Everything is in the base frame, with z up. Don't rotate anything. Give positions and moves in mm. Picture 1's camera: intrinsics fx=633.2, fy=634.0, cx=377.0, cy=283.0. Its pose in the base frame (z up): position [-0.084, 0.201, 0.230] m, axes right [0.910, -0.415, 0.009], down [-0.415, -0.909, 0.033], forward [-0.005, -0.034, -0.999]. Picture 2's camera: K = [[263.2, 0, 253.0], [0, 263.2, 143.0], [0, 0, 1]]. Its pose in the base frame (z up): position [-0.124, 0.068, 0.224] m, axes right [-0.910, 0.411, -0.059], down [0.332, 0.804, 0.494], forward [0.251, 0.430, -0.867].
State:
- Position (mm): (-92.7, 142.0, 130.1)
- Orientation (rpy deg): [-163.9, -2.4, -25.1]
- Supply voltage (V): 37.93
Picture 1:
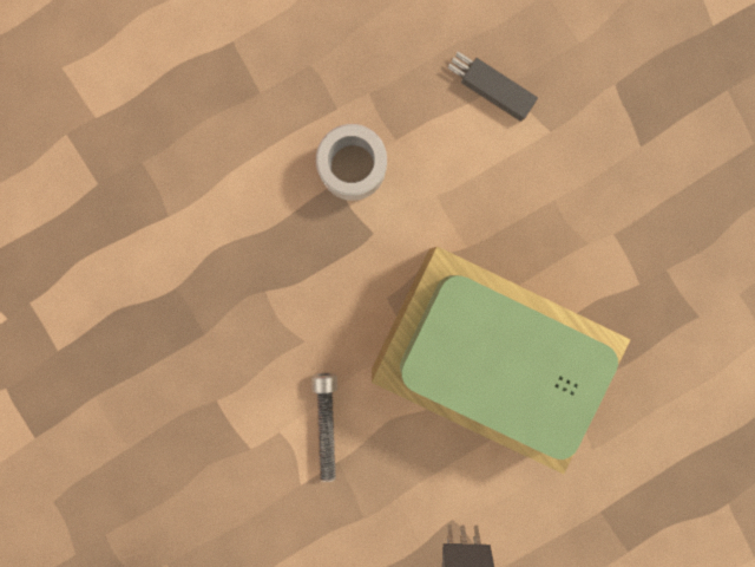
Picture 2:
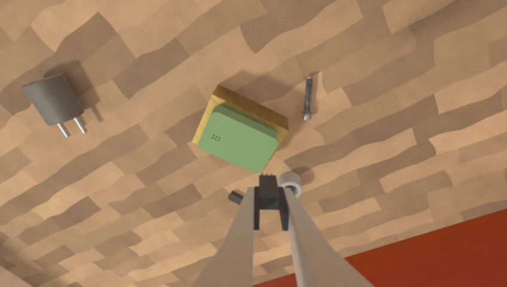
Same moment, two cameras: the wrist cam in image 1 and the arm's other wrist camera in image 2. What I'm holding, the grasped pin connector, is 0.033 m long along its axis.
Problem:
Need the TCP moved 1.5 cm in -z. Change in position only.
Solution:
(0.0, 0.0, -15.0)

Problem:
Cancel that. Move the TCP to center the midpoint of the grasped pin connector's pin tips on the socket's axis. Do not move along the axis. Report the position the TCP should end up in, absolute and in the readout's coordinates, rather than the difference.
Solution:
(-49.1, 138.6, 130.1)
